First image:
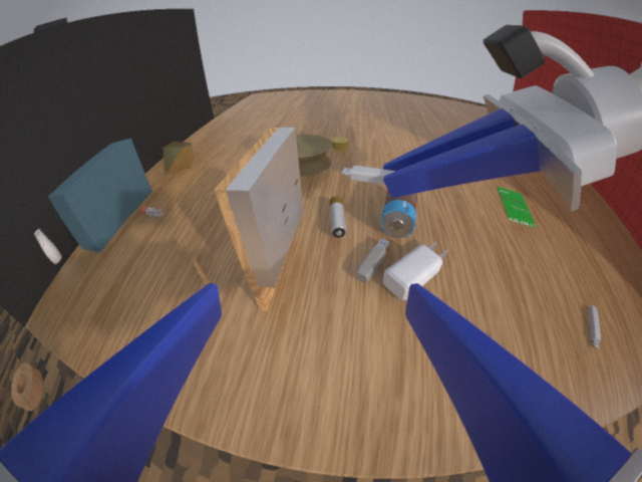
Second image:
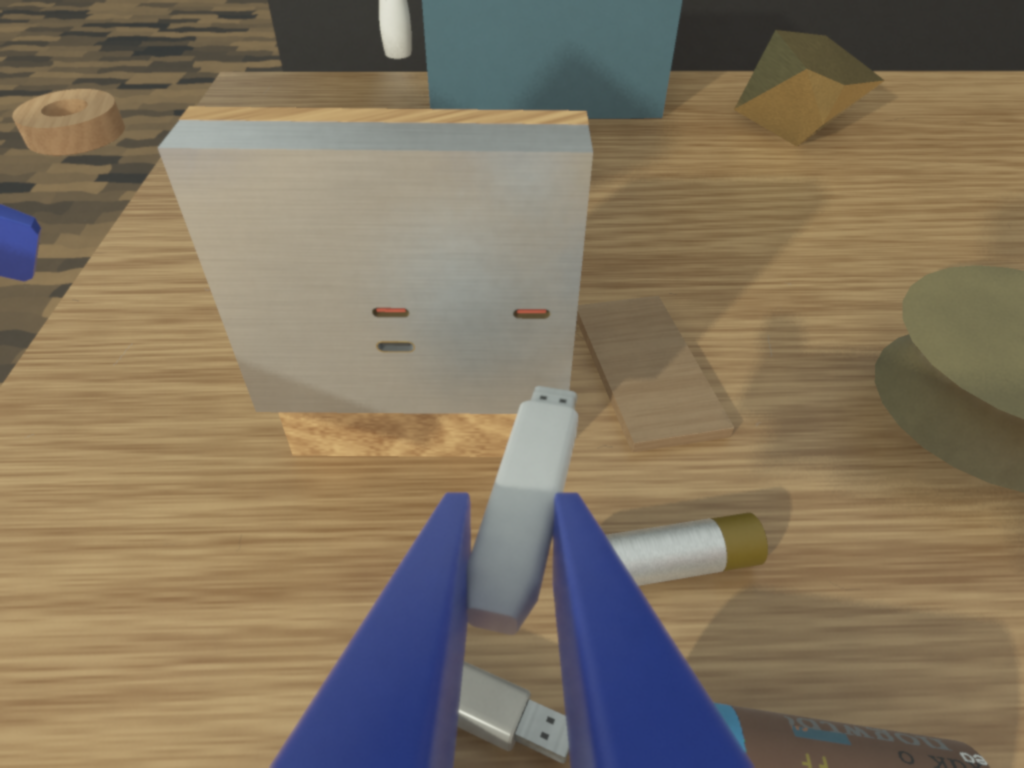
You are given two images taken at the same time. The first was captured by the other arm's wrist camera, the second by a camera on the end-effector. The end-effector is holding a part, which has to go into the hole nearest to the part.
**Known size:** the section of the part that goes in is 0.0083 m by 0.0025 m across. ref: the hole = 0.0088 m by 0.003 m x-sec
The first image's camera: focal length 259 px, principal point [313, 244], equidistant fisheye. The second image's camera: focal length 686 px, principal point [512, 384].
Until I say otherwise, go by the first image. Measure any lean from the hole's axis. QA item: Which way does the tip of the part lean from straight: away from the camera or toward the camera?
The tip leans 13° away from the camera.

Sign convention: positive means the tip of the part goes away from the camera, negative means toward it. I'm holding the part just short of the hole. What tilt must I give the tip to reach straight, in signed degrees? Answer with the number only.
-13

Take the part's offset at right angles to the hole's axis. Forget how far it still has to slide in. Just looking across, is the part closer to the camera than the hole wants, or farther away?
closer

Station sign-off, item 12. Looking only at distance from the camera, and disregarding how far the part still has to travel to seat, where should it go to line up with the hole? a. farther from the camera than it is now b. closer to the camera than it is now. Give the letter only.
a

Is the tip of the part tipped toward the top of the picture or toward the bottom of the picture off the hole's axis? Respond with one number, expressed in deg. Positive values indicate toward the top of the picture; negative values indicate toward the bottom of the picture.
4

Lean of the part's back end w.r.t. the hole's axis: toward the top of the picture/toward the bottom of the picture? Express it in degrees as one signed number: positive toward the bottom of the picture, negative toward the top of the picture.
4

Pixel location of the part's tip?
[343, 171]

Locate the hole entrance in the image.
[296, 182]

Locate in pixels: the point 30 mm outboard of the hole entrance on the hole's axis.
[336, 184]

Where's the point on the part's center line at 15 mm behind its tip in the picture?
[363, 173]

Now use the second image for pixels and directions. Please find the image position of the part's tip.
[556, 392]

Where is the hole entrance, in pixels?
[531, 313]

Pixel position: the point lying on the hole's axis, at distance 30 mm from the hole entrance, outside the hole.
[534, 407]

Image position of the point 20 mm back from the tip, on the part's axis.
[534, 470]

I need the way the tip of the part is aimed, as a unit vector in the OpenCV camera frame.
[0.23, -0.64, 0.73]

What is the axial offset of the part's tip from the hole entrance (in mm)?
35

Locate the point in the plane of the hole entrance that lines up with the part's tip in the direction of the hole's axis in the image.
[549, 281]

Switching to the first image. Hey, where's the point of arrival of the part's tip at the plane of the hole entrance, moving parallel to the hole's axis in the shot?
[296, 168]
